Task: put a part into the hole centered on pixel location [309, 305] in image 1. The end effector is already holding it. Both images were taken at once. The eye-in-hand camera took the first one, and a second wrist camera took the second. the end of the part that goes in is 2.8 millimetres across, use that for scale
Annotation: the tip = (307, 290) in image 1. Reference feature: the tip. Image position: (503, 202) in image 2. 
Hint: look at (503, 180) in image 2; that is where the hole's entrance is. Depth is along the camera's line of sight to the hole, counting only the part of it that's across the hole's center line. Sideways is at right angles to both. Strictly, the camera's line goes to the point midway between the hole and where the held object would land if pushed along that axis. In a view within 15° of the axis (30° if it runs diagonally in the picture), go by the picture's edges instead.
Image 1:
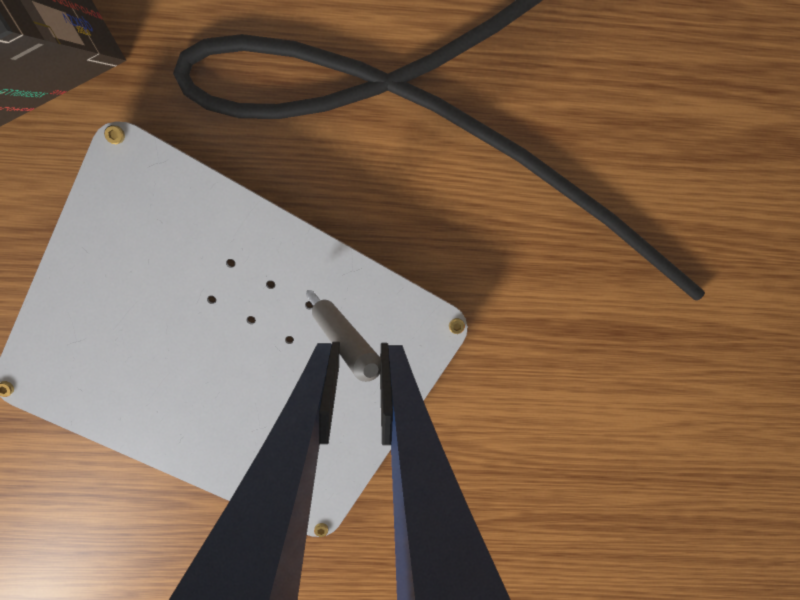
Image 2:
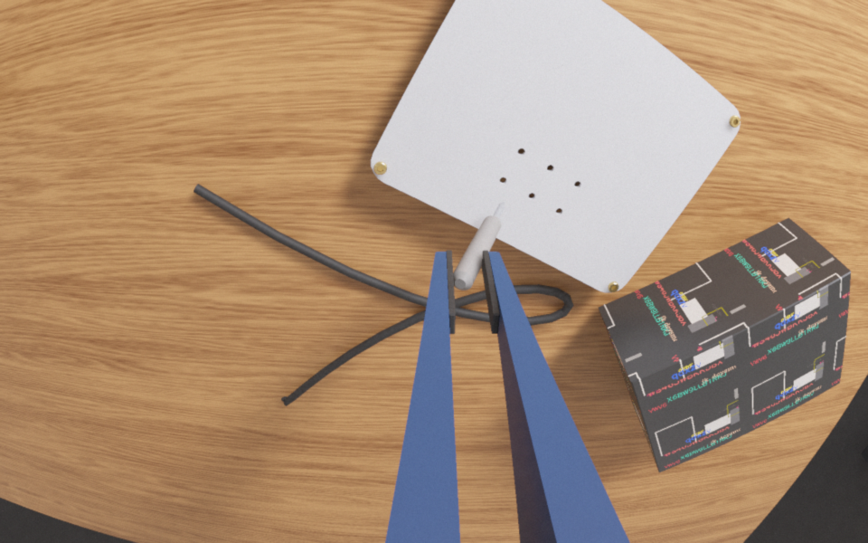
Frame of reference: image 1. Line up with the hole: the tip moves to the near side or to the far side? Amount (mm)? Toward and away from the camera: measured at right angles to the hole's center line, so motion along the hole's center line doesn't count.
far side, 6.9 mm
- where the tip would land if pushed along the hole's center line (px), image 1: (309, 285)
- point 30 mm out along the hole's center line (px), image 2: (513, 209)
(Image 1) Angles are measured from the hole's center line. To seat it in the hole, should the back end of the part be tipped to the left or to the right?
left
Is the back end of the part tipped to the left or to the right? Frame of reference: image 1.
right
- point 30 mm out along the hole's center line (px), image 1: (298, 337)
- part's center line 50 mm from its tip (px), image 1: (350, 345)
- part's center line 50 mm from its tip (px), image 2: (473, 259)
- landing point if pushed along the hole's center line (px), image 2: (502, 196)
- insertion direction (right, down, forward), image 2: [0.00, -0.51, 0.86]
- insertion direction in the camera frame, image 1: [-0.05, -0.31, 0.95]
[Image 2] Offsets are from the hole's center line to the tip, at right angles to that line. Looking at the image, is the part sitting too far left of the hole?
Yes
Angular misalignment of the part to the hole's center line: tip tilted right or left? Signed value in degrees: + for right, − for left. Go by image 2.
18
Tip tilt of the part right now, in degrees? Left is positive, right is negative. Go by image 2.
-18°
